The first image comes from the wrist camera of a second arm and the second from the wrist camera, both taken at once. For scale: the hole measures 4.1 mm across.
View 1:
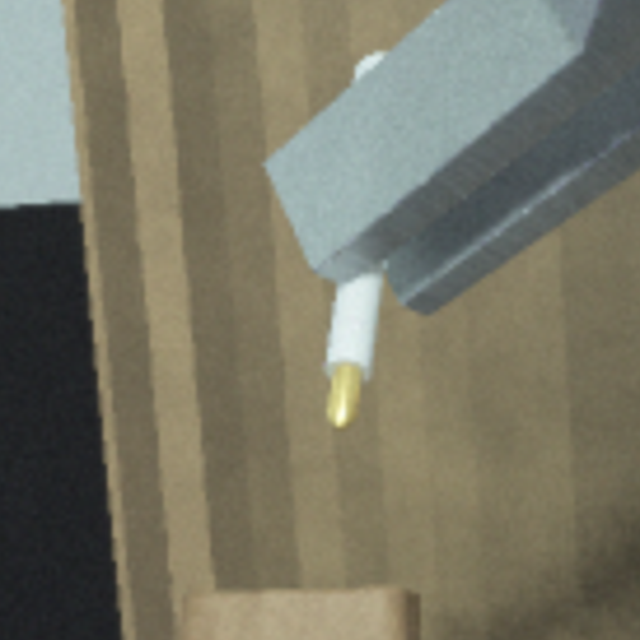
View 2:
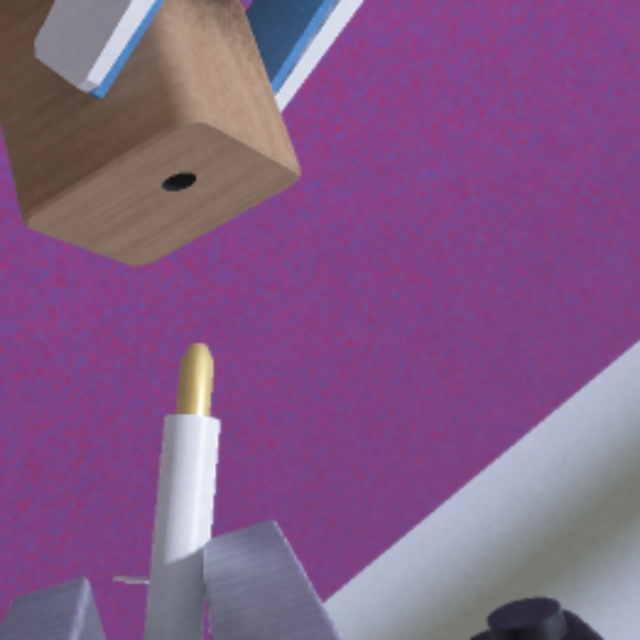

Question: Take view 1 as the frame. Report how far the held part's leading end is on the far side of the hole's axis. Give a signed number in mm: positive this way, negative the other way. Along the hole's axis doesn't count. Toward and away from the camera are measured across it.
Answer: +2.4
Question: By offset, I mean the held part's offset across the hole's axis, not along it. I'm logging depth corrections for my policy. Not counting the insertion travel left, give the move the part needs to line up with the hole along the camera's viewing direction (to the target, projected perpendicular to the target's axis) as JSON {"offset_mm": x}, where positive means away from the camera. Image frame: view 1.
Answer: {"offset_mm": -2.4}
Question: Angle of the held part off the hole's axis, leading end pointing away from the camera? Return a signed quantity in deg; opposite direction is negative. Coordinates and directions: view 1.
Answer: -21
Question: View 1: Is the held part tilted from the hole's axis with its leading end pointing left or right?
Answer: Left
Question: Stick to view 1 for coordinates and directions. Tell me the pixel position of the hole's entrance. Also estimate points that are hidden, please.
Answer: [323, 590]
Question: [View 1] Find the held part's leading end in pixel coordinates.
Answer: [340, 426]
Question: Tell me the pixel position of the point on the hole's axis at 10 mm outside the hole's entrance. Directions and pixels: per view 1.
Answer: [324, 503]
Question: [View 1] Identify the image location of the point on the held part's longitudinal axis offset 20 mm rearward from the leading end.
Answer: [358, 295]
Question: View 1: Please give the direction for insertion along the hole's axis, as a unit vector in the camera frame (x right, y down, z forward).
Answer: [0.02, 0.97, -0.23]
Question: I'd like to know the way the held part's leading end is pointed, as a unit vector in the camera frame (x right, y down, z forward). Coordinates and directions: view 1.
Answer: [-0.05, 0.82, -0.57]
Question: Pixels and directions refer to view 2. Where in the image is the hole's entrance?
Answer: [179, 182]
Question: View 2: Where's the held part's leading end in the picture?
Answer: [198, 345]
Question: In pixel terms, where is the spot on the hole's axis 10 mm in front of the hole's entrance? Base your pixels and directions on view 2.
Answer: [202, 259]
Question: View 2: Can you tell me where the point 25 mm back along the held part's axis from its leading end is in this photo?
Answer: [177, 590]
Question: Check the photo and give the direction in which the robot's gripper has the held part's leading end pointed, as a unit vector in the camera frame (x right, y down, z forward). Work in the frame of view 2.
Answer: [0.09, -0.94, 0.34]
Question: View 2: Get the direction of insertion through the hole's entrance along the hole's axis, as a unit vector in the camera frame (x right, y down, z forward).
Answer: [-0.26, -0.85, 0.47]
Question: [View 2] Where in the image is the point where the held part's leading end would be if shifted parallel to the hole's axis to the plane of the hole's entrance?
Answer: [153, 189]
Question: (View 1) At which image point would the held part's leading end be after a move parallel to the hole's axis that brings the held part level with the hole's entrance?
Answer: [339, 590]
